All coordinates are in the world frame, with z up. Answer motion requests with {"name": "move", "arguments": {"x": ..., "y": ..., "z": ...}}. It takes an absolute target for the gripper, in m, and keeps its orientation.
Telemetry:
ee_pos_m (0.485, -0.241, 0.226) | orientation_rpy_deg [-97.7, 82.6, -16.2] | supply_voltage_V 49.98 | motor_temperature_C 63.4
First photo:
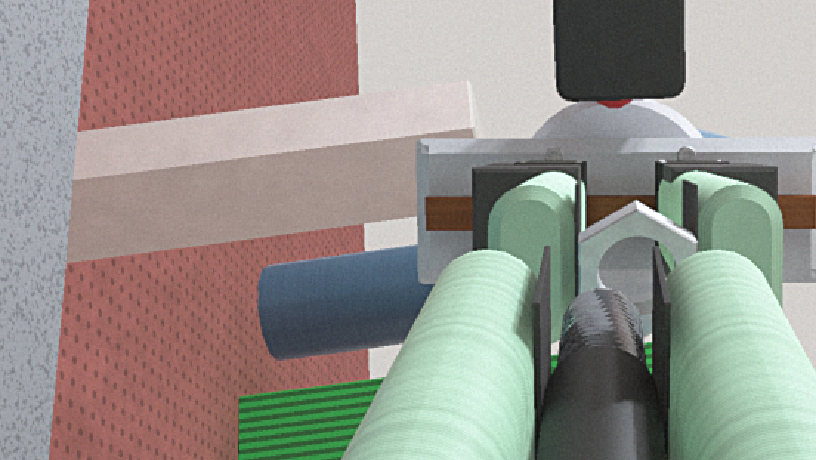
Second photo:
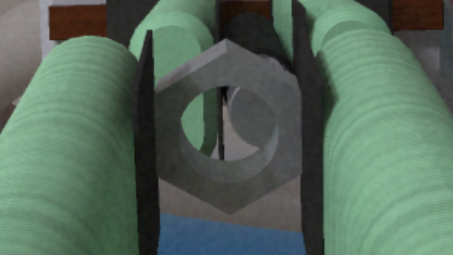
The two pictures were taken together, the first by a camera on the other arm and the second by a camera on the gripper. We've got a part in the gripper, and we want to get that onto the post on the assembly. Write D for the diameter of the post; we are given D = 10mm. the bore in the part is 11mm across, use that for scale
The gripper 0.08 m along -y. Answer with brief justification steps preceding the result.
Now at (0.485, -0.241, 0.226)
Move by (0.000, -0.080, 0.000)
x: 0.485 + 0.000 = 0.485
y: -0.241 - 0.080 = -0.321
z: 0.226 + 0.000 = 0.226
=> {"name": "move", "arguments": {"x": 0.485, "y": -0.321, "z": 0.226}}
